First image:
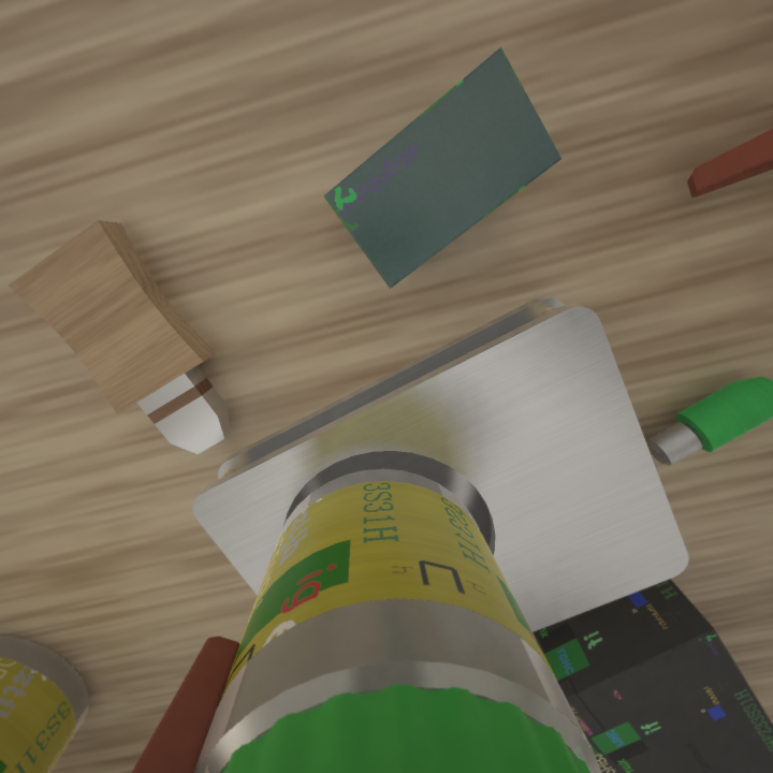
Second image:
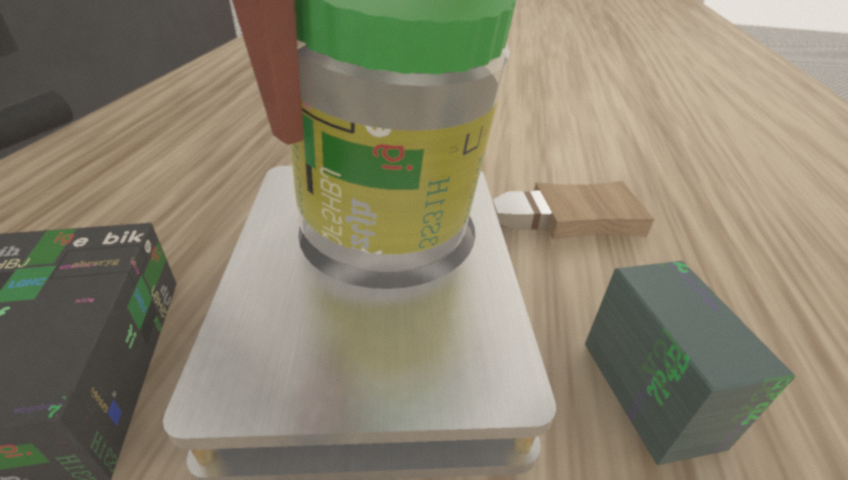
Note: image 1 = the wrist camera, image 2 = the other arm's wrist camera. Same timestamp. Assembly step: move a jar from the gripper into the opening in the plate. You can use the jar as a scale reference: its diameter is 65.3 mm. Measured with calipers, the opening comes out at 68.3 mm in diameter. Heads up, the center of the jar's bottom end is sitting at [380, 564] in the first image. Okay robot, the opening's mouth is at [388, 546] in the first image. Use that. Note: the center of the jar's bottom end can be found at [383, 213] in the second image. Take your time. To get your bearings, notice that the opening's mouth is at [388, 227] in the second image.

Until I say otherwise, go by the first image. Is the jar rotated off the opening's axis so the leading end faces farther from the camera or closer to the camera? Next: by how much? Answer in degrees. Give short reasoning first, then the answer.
If it were straight, the jar would be seen about 41° from end-on
It's seen about 35° from end-on
Its rear end leans 41 - 35 = 6° closer to the camera, so its leading end points farther from the camera
Answer: farther, 6°
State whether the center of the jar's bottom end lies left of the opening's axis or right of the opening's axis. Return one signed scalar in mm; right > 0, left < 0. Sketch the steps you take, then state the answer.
Leading end at [380, 564], opening at [388, 546]
Gap along the axis ≈ 4.0 mm
Pushed straight in, it lands at [380, 555]
Its miss has a component of 8.3 px left
Scale that way ≈ 3.11 px/mm
Offset = 8.3 / 3.11 = 2.7 mm
Answer: -2.7
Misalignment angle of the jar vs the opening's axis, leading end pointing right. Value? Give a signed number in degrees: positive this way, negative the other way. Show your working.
Leading end at [380, 564]
50 mm back along its center line: [390, 723]
If it were straight, that would be at [377, 745]
The difference has a component of 13.1 px right
At about 5.08 px/mm, that's 13.1 / 5.08 = 2.6 mm
Its rear end leans asin(2.6 / 50) = 3° that way, so its leading end points left
Answer: -3
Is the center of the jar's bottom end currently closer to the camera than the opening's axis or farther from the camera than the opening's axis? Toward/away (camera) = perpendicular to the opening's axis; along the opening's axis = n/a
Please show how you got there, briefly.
The first image: leading end at [380, 564], opening at [388, 546]
The second image: leading end at [383, 213], opening at [388, 227]
Let g be the gap along the axis, d the offset away from the first image's camera, and s the offset to the right in the first image
s ≈ -2.7 mm
In the first image it looks 5.0 mm out along the axis: 0.63 g + 0.77 d + 0.01 s = 5.0
In the second image it looks -1.6 mm across the axis (right is positive): -0.87 d - 0.49 s = -1.6
Solving: g = 3.9 mm, d = 3.4 mm
Answer: farther
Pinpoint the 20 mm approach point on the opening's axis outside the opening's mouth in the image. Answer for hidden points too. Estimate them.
[389, 596]
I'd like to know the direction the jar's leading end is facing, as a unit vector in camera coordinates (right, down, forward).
[-0.05, -0.20, 0.98]
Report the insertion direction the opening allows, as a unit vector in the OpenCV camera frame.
[0.00, -0.31, 0.95]
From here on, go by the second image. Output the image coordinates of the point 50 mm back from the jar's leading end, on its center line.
[393, 93]
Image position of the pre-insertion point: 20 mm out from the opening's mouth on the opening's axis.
[387, 183]
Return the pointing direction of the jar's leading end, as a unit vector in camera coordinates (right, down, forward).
[-0.12, 0.72, 0.69]
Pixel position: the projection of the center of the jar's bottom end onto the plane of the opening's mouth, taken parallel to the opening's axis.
[384, 221]
